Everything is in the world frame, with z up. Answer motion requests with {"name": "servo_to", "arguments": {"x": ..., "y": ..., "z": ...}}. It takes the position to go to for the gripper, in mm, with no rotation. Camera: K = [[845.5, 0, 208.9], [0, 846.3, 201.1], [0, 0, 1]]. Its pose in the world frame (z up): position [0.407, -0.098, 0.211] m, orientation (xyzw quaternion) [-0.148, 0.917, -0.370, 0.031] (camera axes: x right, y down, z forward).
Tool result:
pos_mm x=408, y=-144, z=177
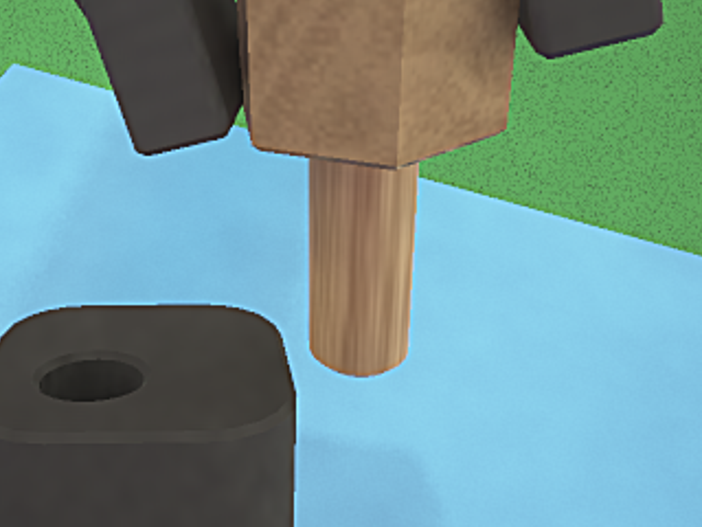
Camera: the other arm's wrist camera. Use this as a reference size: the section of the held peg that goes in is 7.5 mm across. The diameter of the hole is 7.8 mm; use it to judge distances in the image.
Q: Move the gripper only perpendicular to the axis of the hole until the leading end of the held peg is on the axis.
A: {"name": "servo_to", "arguments": {"x": 427, "y": -137, "z": 177}}
